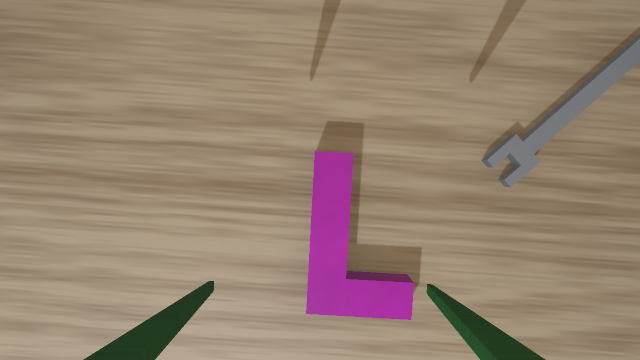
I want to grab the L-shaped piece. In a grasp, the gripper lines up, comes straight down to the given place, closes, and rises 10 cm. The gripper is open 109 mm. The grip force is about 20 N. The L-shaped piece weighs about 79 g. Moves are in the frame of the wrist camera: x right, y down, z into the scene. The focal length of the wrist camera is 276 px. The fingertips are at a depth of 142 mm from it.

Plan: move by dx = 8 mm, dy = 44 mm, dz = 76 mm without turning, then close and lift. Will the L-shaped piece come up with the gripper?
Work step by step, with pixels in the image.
Open fingertips: (261, 304) and (399, 306)
Their height above the table: 11 mm
Way in: a finger hits the L-shaped piece at (401, 313).
Answer: No

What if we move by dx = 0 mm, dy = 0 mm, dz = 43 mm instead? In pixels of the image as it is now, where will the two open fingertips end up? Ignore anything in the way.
(238, 261) and (402, 263)

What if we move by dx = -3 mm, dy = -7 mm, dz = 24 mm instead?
(224, 259) and (406, 261)

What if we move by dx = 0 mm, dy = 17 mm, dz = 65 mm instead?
(247, 275) and (393, 277)

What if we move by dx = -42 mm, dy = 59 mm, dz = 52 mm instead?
(183, 341) and (338, 344)

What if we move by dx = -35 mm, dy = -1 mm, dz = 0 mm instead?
(146, 284) and (358, 287)

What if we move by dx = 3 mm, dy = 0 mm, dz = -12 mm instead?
(210, 295) and (443, 299)

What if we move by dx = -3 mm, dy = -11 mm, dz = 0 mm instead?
(208, 263) and (420, 266)

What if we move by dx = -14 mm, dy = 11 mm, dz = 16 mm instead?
(199, 293) and (390, 296)
